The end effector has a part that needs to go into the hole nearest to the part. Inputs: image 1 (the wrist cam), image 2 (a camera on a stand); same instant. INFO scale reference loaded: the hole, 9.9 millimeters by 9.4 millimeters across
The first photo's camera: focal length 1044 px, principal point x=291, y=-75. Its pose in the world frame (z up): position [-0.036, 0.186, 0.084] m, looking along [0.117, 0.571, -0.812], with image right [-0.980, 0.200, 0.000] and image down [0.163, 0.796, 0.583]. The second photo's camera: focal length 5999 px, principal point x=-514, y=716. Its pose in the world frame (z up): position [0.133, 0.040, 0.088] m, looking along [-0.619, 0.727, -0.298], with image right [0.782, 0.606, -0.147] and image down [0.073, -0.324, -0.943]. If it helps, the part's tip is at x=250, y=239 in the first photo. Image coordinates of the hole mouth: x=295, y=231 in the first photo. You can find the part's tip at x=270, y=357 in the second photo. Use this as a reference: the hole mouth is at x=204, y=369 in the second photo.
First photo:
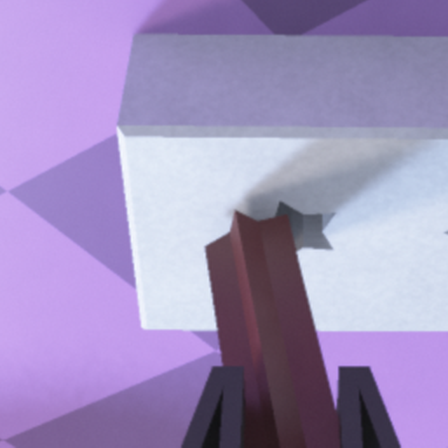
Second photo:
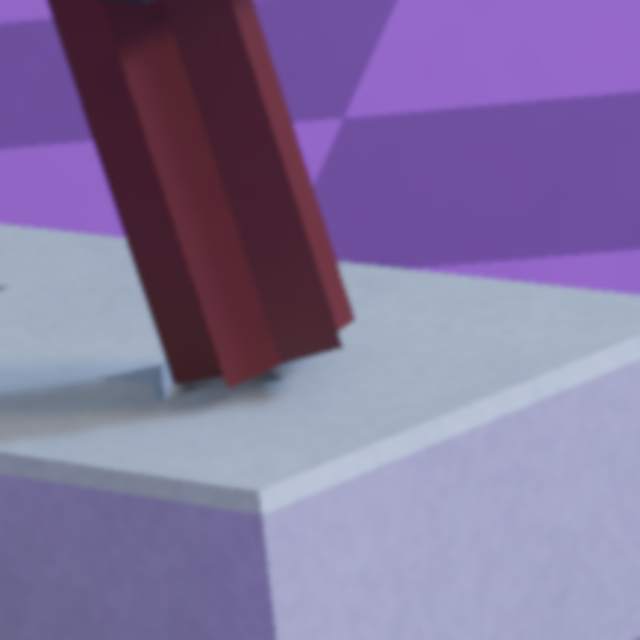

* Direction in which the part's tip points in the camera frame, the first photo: [-0.19, -0.50, 0.85]
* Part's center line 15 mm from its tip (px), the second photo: x=172, y=55
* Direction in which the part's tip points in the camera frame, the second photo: [0.33, 0.92, 0.21]
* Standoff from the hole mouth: 1.1 mm
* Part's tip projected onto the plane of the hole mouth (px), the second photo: x=273, y=380
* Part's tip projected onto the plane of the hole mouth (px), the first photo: x=251, y=230

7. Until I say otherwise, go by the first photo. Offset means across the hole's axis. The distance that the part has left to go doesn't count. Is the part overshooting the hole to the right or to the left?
left

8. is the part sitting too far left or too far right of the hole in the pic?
too far left

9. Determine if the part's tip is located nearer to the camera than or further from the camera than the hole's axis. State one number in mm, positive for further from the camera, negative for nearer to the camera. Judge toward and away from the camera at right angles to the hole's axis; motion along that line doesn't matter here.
-0.1

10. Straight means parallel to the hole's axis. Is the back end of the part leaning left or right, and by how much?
Right, 11°

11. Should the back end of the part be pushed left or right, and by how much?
Left, 11°

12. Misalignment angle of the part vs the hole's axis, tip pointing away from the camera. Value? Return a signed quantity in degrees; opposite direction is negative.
5

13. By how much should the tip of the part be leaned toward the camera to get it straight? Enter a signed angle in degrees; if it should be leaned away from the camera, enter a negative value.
5°
